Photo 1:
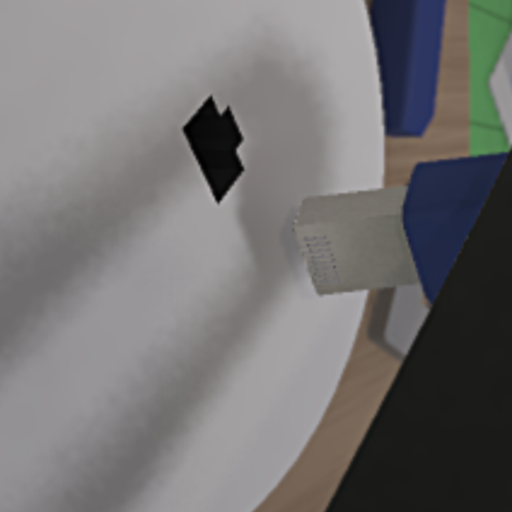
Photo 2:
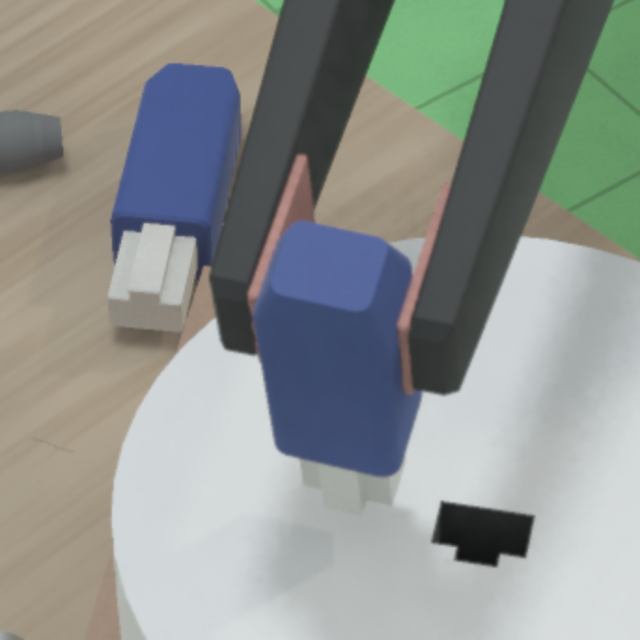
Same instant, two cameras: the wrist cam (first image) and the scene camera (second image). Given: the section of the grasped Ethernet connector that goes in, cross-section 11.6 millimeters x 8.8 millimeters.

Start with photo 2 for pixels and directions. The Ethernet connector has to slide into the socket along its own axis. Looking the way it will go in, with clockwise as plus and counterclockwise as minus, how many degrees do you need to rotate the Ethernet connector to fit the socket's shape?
-5°
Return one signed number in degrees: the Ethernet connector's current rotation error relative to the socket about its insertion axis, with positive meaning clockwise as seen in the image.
5
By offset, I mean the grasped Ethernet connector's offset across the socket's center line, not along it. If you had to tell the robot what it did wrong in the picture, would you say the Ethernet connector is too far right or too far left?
I'd say it's too far left.
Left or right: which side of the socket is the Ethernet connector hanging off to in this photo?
left
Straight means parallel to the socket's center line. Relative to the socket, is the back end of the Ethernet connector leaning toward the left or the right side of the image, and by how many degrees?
Toward the left side, 3 degrees
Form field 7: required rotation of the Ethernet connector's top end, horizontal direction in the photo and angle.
Right, 3°
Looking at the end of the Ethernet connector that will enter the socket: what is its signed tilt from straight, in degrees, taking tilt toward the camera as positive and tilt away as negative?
-14°
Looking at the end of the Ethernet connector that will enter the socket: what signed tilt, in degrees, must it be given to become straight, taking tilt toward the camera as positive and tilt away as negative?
14°
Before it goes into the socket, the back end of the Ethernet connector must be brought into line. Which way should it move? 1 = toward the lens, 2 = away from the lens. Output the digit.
2
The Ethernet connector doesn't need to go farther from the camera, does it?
No, it doesn't.
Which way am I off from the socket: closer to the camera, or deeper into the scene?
Deeper into the scene.
